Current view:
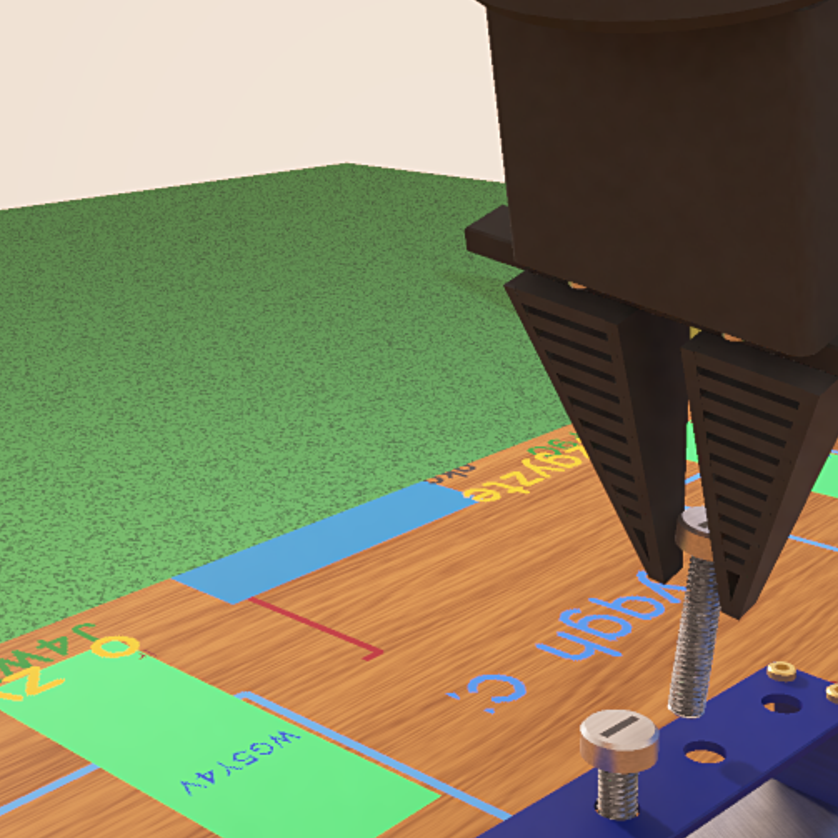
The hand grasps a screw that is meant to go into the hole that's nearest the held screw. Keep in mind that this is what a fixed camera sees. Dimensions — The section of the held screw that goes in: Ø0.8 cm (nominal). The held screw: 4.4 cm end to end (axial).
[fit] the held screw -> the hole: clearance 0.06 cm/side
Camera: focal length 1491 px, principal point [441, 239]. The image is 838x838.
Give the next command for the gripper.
Tilt the screw's upper end 6° left and 3° away from the camera, pivoting on its tip. Move the screw 4.4 mm right and 5.0 mm towards the camera. Then guide it straight in.
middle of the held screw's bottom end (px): [685, 709]
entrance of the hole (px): [705, 751]
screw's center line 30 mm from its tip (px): [705, 582]
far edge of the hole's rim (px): [705, 741]
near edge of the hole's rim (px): [704, 763]
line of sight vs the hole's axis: 61°
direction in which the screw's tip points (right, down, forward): [-0.10, 0.96, 0.26]
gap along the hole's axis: 6.6 mm
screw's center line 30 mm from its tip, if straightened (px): [691, 576]
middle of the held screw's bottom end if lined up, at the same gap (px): [706, 723]
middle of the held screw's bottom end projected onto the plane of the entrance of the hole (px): [684, 737]
